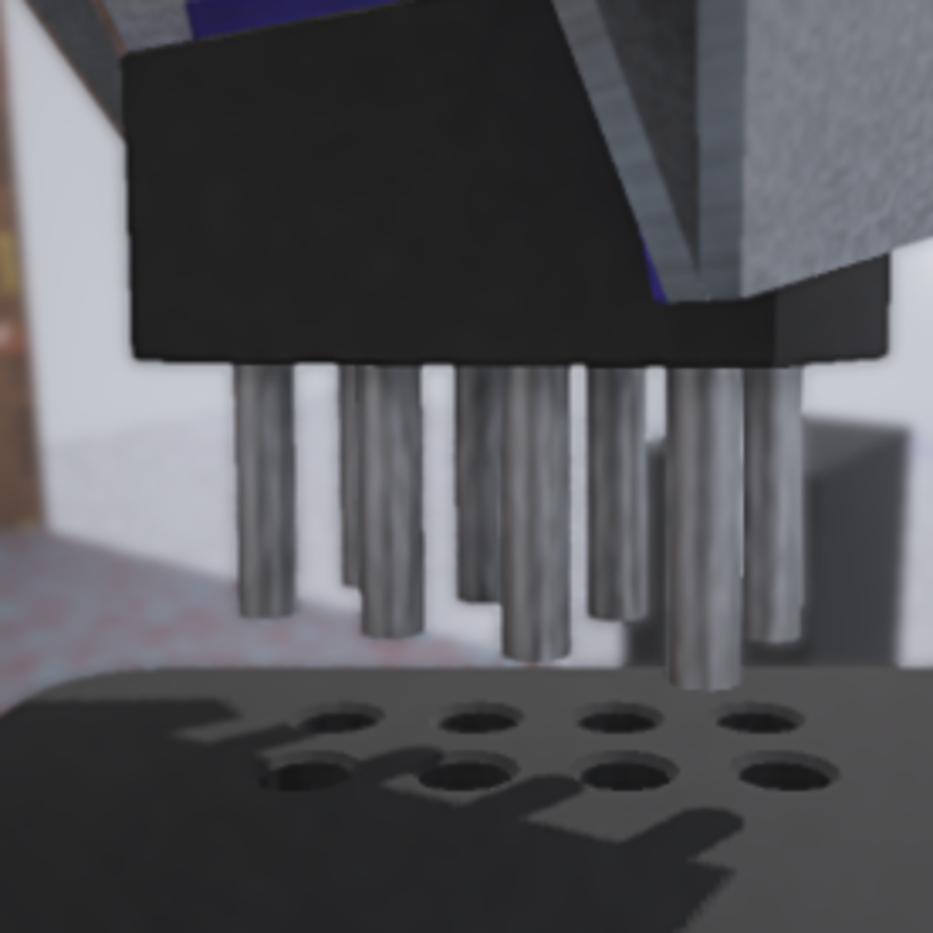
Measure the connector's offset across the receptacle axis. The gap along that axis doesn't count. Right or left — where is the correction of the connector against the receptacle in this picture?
Right
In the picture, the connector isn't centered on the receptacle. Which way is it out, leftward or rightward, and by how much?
Leftward, 1.9 mm
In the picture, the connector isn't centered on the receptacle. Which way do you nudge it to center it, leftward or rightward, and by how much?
Rightward, 1.9 mm
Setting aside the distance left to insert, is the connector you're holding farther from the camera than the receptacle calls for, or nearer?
Nearer
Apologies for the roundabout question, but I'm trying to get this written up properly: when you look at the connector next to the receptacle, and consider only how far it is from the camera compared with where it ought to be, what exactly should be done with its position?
Move it farther from the camera
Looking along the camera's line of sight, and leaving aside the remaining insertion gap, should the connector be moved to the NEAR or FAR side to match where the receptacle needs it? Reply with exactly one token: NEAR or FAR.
FAR
